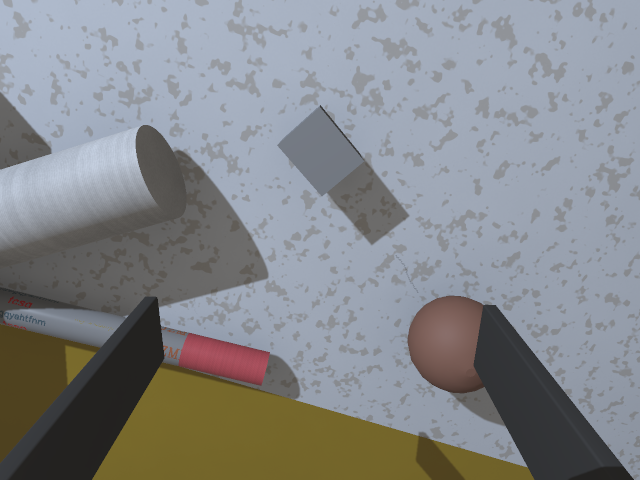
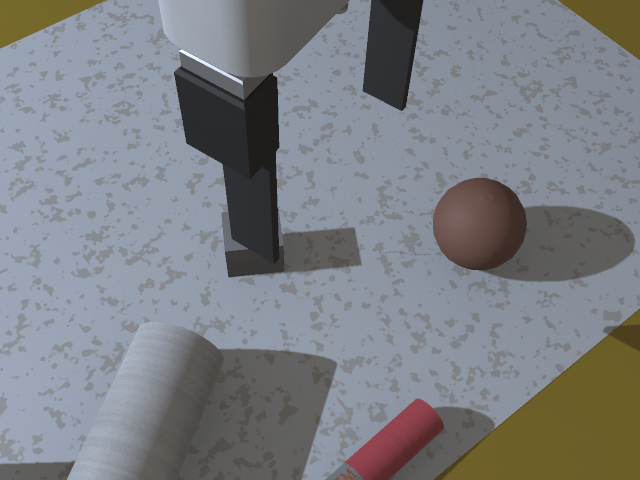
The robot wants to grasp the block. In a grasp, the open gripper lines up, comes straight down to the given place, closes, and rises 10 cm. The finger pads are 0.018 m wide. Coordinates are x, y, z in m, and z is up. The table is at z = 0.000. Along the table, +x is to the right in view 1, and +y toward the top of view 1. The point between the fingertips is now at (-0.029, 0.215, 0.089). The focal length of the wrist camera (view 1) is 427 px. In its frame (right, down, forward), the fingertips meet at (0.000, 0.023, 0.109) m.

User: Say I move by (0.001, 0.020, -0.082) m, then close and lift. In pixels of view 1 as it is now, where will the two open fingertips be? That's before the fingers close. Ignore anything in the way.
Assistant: (228, 183) and (419, 187)

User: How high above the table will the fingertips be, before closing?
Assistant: 0.007 m

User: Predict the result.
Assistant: It slips out as the fingers close.

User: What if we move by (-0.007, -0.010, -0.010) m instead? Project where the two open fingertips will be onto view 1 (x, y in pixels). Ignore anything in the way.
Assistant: (155, 340) and (437, 347)

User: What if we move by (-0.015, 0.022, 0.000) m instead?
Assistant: (86, 245) and (422, 253)

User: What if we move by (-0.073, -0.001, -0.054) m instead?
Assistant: (19, 253) and (232, 258)

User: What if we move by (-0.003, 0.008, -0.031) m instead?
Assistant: (186, 253) and (438, 259)

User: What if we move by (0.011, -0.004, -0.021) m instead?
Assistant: (226, 301) and (489, 307)

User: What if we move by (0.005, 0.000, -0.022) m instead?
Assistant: (205, 288) and (469, 295)

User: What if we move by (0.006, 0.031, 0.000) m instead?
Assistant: (173, 210) and (521, 218)
